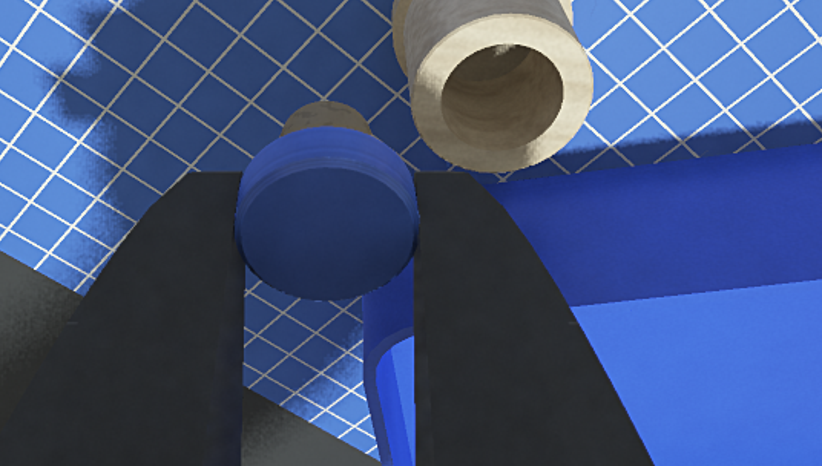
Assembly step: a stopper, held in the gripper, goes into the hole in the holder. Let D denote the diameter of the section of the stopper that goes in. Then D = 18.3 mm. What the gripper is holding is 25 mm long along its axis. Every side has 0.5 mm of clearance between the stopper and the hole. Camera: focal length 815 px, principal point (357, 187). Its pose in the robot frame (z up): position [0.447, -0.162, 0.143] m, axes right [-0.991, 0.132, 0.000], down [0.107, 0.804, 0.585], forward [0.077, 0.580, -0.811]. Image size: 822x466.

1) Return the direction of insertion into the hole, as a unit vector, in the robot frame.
[0.00, 0.00, -1.00]
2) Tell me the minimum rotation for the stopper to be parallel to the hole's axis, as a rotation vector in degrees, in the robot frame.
[0, 2, 0]
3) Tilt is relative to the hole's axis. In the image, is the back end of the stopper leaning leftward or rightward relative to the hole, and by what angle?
Rightward, 2°
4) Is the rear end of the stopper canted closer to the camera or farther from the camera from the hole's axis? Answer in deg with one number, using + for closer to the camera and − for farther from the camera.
0
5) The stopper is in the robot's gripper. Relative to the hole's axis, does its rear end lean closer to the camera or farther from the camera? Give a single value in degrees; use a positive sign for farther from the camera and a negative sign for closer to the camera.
0
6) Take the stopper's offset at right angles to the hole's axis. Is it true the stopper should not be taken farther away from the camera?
Yes
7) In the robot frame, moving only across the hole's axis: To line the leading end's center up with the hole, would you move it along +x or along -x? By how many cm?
-x, 2.8 cm
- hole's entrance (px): (501, 99)
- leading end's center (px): (326, 140)
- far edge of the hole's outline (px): (503, 150)
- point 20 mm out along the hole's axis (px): (522, 172)
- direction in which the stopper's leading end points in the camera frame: [-0.04, -0.59, 0.81]
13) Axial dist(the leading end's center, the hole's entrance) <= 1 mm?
yes
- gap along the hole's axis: 0.0 cm
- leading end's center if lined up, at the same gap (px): (502, 101)
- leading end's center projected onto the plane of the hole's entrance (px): (326, 138)
